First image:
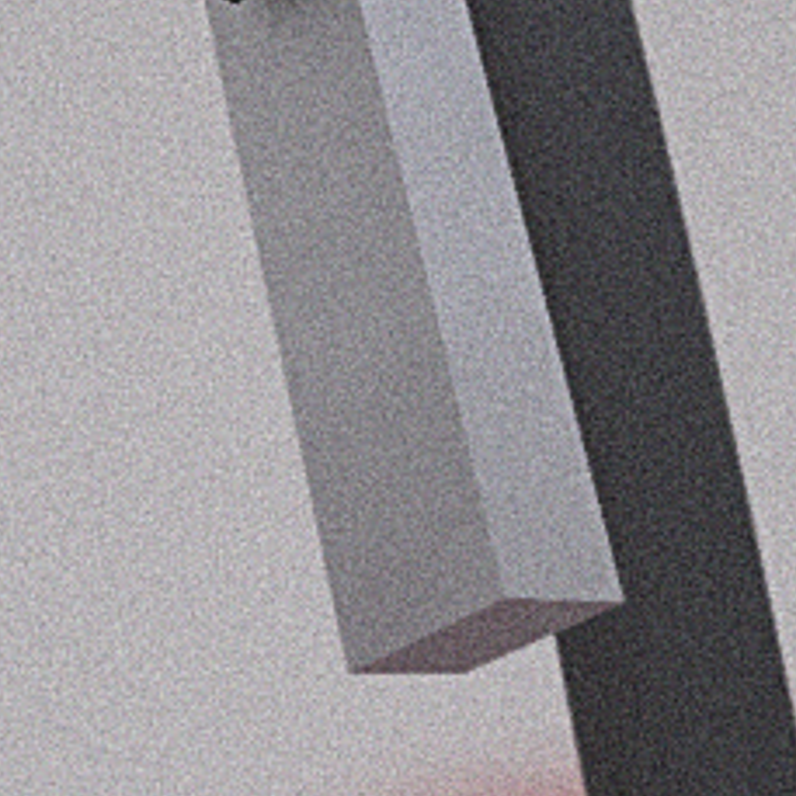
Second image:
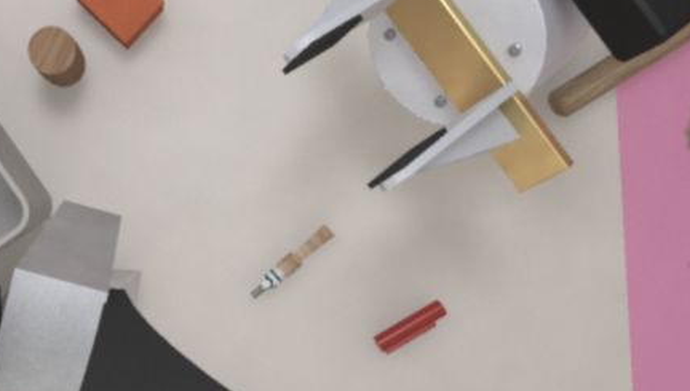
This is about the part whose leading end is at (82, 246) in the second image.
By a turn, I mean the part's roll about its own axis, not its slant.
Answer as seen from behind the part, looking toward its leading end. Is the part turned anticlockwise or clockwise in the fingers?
Clockwise
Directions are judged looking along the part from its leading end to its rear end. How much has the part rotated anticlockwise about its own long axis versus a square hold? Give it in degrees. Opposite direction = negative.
14
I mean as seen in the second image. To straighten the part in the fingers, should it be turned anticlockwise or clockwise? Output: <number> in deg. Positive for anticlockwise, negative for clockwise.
14
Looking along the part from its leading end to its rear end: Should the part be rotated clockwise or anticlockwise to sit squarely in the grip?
Clockwise
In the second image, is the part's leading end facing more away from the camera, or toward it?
Away
